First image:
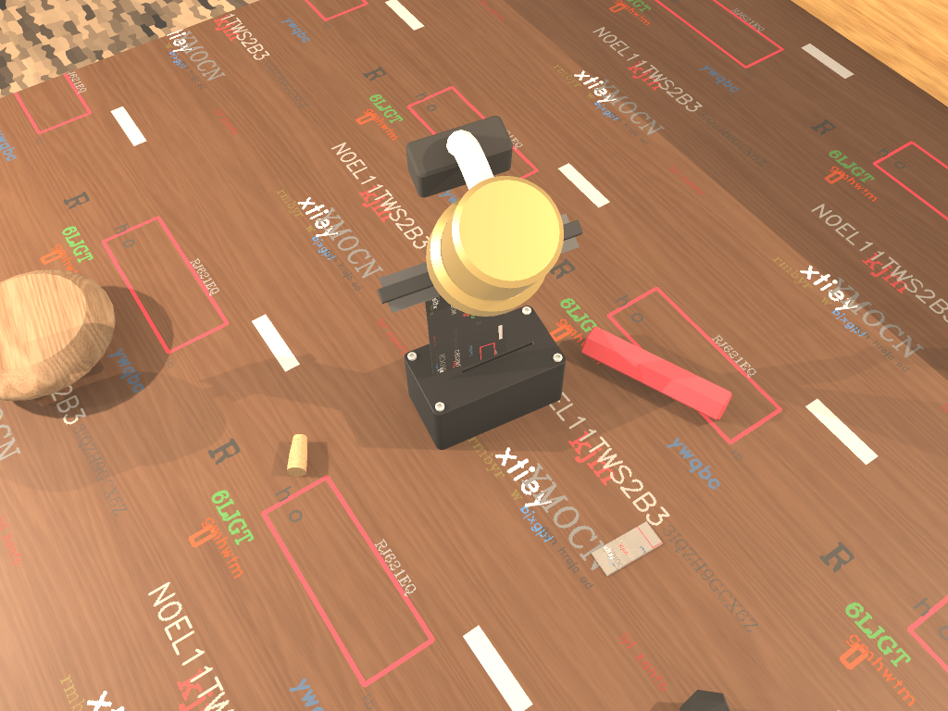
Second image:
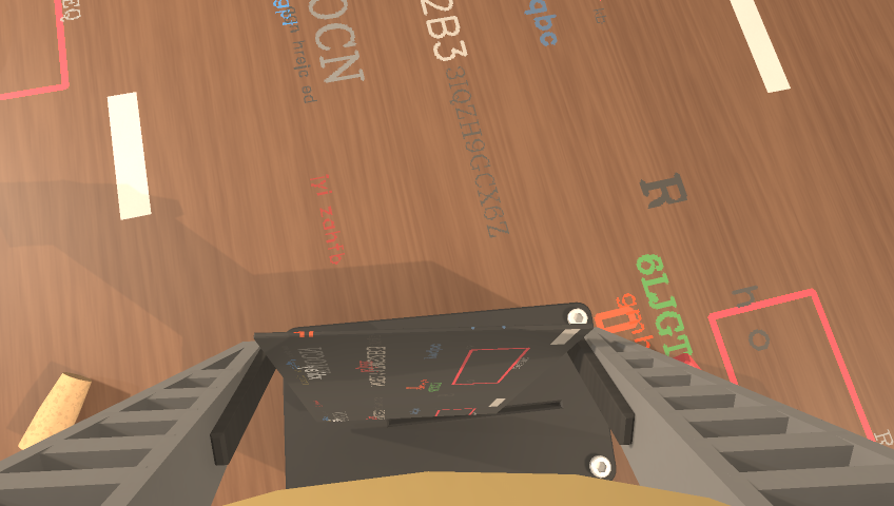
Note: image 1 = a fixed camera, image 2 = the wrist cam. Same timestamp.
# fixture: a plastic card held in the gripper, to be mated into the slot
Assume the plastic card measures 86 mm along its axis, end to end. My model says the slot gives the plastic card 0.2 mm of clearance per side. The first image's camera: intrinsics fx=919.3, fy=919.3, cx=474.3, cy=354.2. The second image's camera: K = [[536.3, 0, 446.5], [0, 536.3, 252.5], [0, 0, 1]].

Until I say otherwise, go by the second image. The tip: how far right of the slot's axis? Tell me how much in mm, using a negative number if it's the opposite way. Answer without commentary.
-21.1

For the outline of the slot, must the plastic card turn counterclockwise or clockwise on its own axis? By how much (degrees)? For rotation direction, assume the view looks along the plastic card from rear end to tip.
Counterclockwise, 3 degrees

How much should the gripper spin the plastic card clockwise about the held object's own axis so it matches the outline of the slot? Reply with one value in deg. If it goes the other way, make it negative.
-3

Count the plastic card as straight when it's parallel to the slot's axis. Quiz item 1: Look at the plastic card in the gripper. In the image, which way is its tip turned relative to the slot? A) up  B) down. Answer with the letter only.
B

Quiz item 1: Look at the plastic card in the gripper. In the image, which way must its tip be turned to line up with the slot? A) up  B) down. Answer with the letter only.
A
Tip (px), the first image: [469, 362]
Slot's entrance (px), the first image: [497, 356]
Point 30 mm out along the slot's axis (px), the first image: [498, 331]
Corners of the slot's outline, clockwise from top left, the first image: [463, 370], [530, 342], [531, 343], [464, 371]
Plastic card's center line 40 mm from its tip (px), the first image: [466, 318]
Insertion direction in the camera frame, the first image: [0.01, 0.57, 0.82]
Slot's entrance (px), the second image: [476, 413]
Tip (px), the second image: [408, 416]
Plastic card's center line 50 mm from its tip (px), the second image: [417, 380]
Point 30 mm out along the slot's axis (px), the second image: [490, 419]
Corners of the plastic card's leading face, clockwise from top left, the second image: [321, 419], [491, 410], [491, 413], [321, 422]
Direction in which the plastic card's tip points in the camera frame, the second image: [-0.10, 0.43, 0.90]
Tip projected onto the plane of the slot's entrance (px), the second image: [408, 415]
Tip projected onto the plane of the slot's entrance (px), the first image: [469, 366]

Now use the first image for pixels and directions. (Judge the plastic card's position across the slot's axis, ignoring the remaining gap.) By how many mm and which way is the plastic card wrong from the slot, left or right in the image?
19.5 mm left
